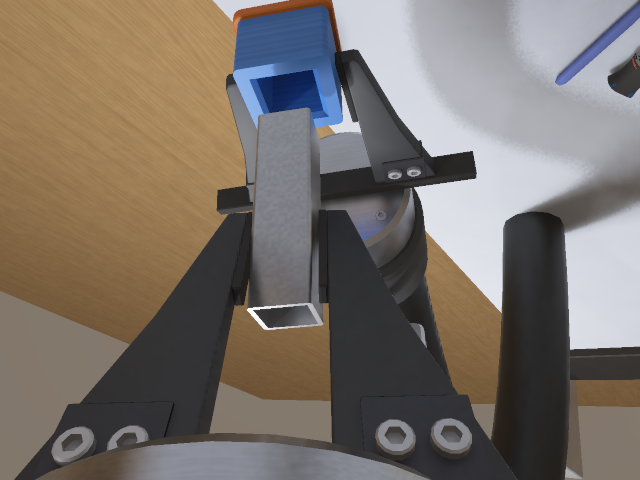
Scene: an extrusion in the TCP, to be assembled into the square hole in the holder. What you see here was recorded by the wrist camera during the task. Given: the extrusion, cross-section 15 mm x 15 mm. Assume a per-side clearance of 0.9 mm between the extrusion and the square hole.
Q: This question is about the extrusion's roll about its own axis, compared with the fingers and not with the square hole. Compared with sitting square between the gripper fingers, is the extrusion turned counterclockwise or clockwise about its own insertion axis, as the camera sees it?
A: Counterclockwise
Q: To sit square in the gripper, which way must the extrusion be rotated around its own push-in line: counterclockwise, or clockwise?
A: It must be rotated clockwise, by 9 degrees.
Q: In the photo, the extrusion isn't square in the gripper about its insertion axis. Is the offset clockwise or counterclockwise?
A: Counterclockwise
